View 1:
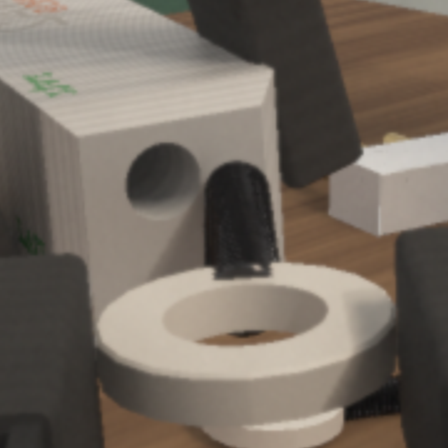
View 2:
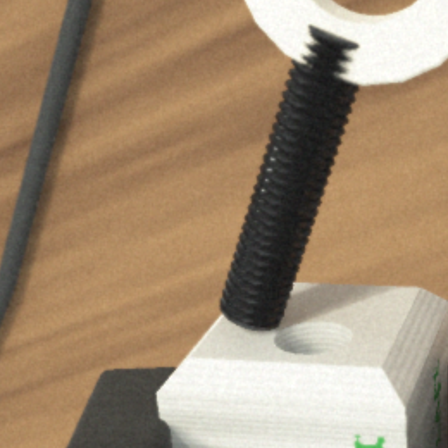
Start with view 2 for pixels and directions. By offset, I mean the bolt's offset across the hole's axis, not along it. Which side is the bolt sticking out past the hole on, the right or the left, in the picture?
left

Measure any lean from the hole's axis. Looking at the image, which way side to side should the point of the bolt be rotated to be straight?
Right

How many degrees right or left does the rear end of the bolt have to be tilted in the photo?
20° left.

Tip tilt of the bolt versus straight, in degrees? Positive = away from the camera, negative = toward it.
+8°

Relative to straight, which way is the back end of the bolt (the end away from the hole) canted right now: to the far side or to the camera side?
Camera side

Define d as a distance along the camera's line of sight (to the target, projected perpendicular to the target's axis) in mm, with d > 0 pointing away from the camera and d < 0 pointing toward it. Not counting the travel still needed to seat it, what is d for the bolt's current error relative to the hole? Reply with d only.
3.7
